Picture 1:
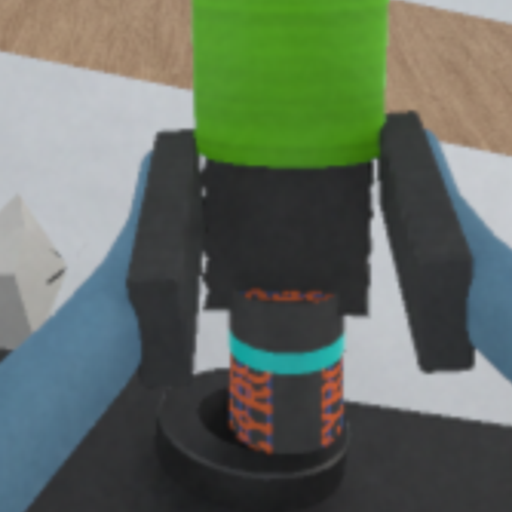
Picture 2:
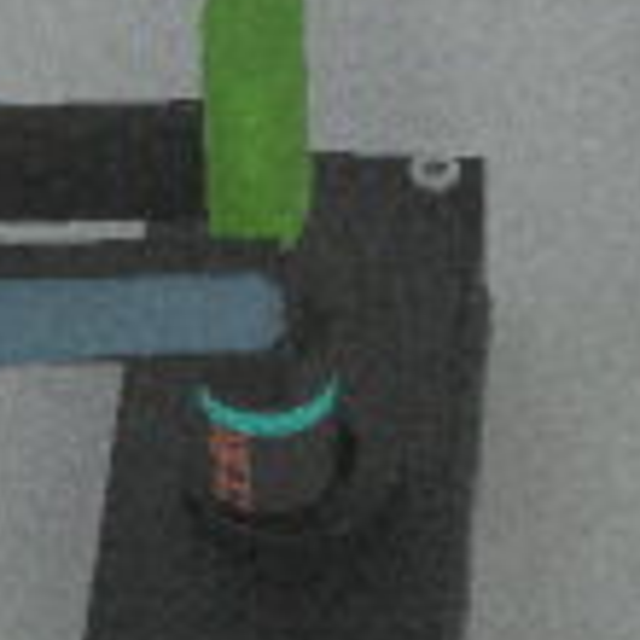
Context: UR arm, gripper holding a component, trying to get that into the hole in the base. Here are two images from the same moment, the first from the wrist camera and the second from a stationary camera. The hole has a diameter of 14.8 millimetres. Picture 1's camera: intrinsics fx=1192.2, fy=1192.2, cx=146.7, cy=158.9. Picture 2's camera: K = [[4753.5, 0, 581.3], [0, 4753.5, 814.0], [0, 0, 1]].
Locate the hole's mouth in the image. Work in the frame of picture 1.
[254, 416]

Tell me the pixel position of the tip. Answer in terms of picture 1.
[285, 423]

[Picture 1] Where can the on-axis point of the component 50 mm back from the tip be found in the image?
[288, 46]

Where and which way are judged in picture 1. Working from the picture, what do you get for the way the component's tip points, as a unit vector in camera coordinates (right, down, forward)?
[0.03, 0.94, 0.34]

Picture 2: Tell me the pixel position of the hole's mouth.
[292, 451]

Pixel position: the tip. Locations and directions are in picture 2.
[270, 471]

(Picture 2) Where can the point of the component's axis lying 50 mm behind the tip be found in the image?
[255, 101]

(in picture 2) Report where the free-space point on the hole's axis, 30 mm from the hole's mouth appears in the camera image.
[279, 258]

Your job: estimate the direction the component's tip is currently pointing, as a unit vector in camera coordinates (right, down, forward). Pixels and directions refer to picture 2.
[-0.02, 0.71, 0.71]

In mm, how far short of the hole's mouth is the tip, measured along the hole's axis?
1 mm

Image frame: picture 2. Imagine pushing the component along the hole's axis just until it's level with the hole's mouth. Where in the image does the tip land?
[271, 477]

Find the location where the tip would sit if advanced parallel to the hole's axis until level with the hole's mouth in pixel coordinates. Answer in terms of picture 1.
[284, 430]

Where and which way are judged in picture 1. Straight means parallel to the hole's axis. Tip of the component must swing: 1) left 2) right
1

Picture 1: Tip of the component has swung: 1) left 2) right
2

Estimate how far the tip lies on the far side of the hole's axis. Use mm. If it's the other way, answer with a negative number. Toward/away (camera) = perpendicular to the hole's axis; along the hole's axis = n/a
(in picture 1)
-2

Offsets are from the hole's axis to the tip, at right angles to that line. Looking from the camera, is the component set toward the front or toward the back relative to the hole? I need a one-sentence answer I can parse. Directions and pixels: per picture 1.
It is set toward the front.
